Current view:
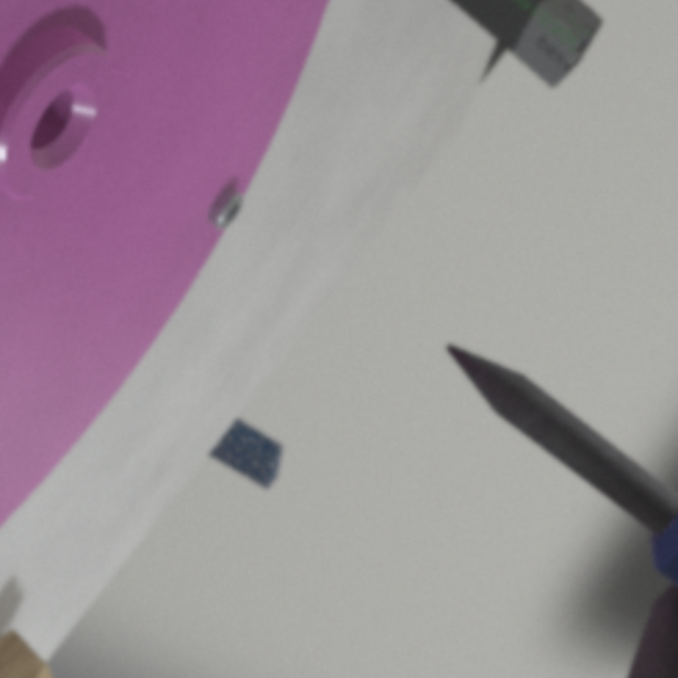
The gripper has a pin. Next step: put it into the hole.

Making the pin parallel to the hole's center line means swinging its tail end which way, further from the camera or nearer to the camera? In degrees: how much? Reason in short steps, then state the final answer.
If it were straight, the pin would be seen about 88° from end-on
It's seen about 84° from end-on
Its tail end leans 88 - 84 = 4° nearer to the camera, so its leading end points further from the camera
=> Further, 4 degrees

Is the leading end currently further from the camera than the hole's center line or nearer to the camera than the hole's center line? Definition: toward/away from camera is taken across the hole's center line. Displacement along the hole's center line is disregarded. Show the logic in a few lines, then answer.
Leading end at (447, 346), hole at (64, 127)
Gap along the axis ≈ 30.6 mm
Pushed straight in, it lands at (115, 112)
Its miss has a component of 35.7 px further from the camera
Scale that way ≈ 6.34 px/mm
Offset = 35.7 / 6.34 = 5.6 mm
=> Further

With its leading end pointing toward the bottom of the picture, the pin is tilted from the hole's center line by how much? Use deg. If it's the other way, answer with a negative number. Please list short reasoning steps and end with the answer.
Leading end at (447, 346)
20 mm back along its center line: (617, 477)
If it were straight, that would be at (621, 468)
The difference has a component of 9.4 px toward the bottom of the picture
At about 9.95 px/mm, that's 9.4 / 9.95 = 0.9 mm
Its tail end leans asin(0.9 / 20) = 3° that way, so its leading end points toward the top of the picture
=> -3

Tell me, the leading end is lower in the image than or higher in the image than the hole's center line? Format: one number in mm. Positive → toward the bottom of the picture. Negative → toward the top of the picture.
-3.3

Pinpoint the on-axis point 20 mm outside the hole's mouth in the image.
(312, 297)
